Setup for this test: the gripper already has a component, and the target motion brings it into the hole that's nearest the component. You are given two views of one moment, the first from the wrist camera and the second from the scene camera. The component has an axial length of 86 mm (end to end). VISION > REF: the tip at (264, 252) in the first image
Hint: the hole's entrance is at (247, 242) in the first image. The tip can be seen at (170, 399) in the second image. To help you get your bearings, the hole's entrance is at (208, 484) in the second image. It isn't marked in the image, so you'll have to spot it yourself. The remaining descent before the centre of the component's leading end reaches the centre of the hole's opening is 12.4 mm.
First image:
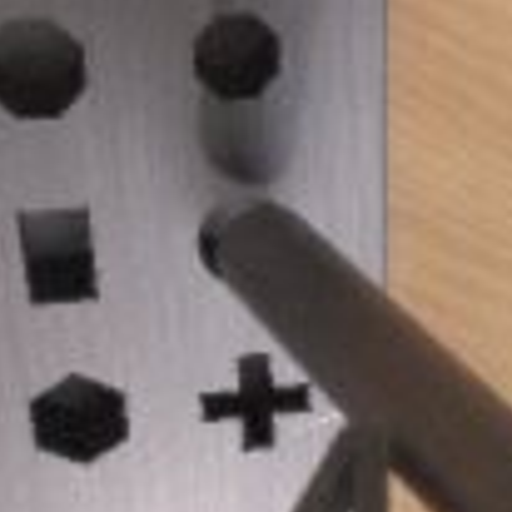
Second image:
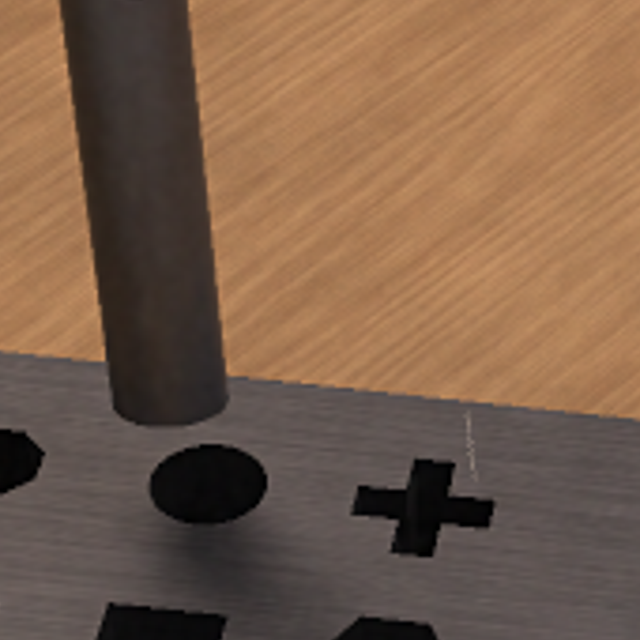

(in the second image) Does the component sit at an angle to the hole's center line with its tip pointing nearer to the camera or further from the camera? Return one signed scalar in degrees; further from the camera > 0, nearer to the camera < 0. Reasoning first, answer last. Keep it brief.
If it were straight, the component would be seen about 49° from end-on
It's seen about 62° from end-on
Its back end leans 62 - 49 = 13° further from the camera, so its tip points nearer to the camera
Answer: -13
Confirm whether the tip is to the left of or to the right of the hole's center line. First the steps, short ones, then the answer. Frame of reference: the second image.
Tip at (170, 399), hole at (208, 484)
Gap along the axis ≈ 12.4 mm
Pushed straight in, it lands at (181, 474)
Its miss has a component of 25.2 px to the left
Scale that way ≈ 8.01 px/mm
Offset = 25.2 / 8.01 = 3.1 mm
Answer: left
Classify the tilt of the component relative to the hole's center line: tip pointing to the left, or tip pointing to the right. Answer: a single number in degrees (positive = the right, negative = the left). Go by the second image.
-1
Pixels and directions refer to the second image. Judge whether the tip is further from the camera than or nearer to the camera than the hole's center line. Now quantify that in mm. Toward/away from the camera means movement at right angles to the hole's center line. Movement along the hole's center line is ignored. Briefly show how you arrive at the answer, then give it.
The second image: tip at (170, 399), hole at (208, 484)
The first image: tip at (264, 252), hole at (247, 242)
Let g be the gap along the axis, d the offset away from the second image's camera, and s the offset to the right in the second image
s ≈ -3.1 mm
In the second image it looks 10.7 mm out along the axis: 0.74 g + 0.67 d = 10.7
In the first image it looks 1.9 mm across the axis (right is positive): 0.99 d + 0.1 s = 1.9
Solving: g = 12.4 mm, d = 2.2 mm
Answer: further, 2.2 mm
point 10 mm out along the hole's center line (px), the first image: (255, 270)
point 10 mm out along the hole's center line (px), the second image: (200, 424)
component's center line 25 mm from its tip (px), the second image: (148, 210)
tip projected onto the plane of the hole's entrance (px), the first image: (254, 218)
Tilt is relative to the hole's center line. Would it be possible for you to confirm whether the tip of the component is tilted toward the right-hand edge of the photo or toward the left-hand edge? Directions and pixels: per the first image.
It is tilted toward the left-hand edge.
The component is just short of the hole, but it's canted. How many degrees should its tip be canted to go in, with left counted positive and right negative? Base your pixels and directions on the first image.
-13°
